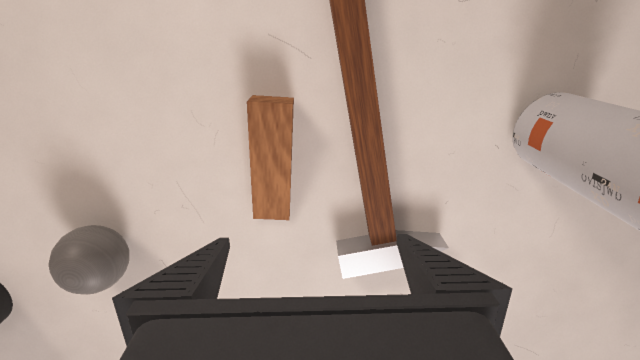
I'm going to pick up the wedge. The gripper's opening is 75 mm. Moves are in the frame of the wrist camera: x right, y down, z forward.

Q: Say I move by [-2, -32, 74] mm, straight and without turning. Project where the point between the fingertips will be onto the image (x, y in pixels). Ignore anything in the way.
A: [312, 173]

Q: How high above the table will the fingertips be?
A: 30 mm

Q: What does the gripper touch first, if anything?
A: Nothing
